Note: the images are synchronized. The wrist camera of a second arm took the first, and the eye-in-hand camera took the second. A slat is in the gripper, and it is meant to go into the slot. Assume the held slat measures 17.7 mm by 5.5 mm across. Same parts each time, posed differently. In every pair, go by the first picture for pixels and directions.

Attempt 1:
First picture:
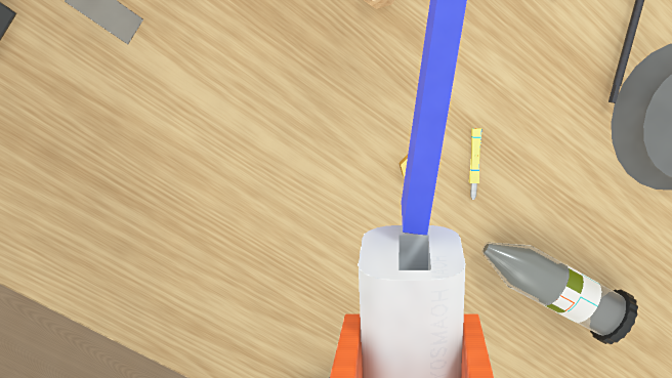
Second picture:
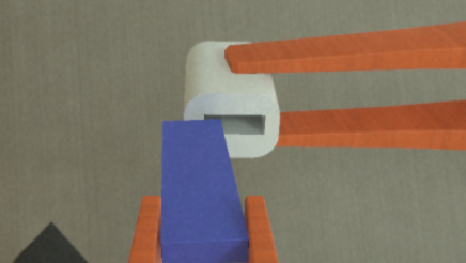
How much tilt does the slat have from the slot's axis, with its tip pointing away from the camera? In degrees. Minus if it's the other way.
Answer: 3
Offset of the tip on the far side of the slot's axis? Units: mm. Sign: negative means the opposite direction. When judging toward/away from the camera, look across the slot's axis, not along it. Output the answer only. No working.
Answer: 13.3
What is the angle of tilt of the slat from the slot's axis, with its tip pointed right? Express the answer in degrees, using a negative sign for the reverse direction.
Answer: -8
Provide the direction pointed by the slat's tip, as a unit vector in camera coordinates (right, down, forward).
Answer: [-0.14, 0.87, 0.47]

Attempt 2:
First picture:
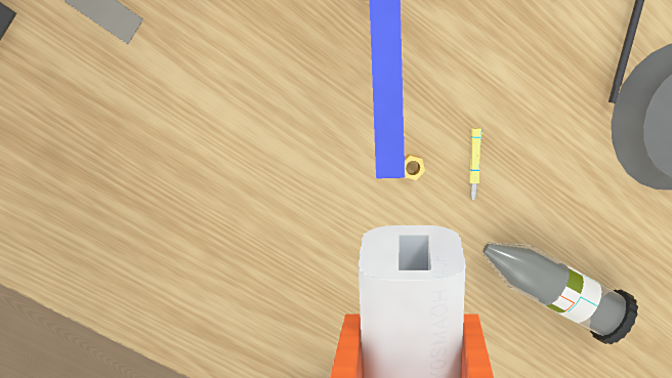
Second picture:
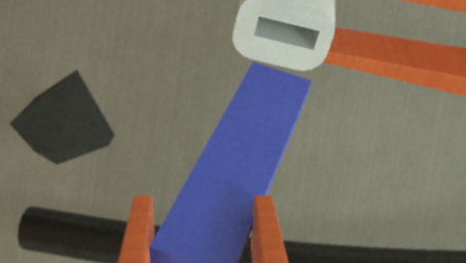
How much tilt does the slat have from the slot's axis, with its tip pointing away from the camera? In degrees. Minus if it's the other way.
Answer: -11
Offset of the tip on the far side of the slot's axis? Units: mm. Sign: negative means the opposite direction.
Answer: -0.4
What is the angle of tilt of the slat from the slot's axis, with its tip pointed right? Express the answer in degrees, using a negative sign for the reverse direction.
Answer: 1
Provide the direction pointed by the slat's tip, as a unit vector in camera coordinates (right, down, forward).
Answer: [0.02, 0.97, 0.26]

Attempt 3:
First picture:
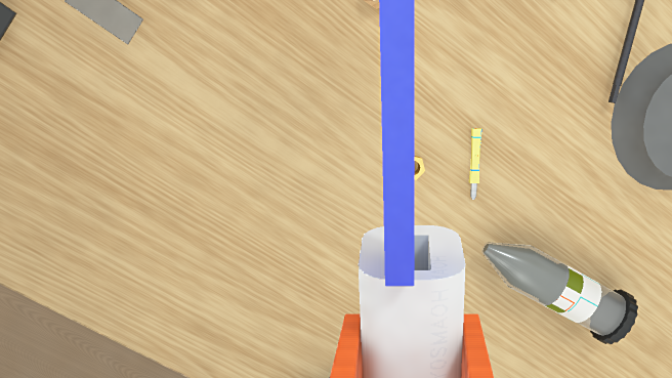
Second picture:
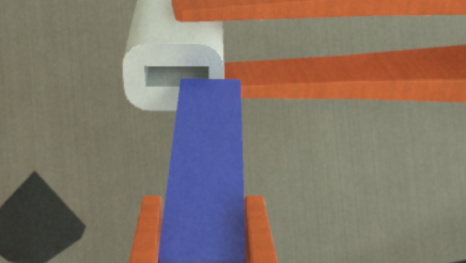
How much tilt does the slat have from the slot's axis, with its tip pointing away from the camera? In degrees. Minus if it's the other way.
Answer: -1
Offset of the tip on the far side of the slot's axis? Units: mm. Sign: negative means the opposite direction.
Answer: -10.0
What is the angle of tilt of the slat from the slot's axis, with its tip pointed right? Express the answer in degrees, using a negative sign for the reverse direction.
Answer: 0
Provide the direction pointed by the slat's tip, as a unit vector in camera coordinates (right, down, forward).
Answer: [0.00, 0.91, 0.41]

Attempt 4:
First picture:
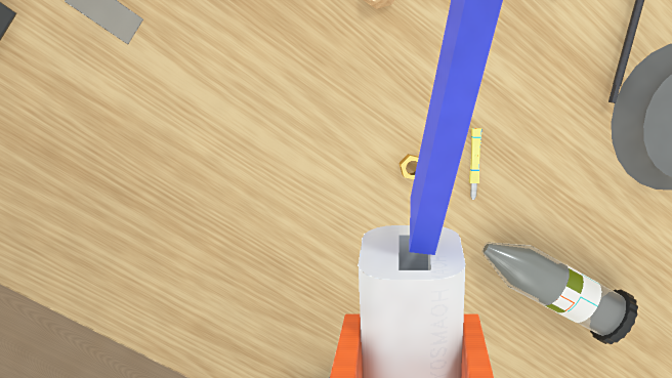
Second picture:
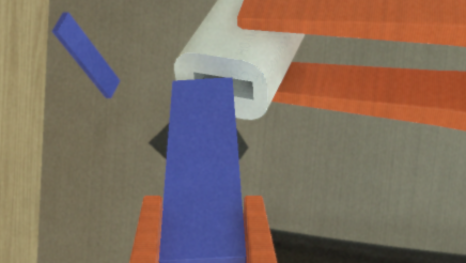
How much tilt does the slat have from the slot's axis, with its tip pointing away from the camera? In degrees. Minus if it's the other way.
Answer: 22
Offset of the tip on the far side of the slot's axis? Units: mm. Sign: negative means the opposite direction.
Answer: 4.8
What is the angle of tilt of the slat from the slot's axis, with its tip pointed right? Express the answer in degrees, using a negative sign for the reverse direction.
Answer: -9
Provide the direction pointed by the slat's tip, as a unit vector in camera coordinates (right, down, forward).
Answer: [-0.16, 0.66, 0.74]

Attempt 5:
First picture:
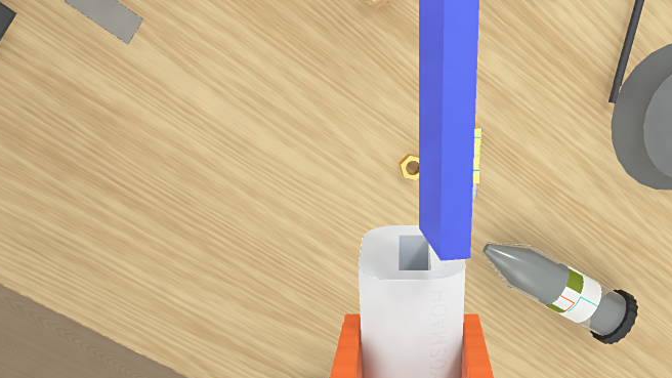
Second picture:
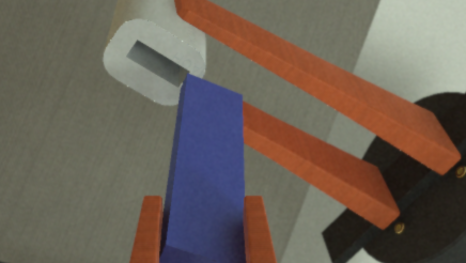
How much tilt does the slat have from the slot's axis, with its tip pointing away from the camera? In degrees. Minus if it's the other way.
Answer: -2
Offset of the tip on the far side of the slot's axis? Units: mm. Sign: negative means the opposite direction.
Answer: -15.8
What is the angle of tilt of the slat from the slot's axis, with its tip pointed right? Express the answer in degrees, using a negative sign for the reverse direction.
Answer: 0
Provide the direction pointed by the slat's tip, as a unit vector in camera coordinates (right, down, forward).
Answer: [0.00, 0.92, 0.39]
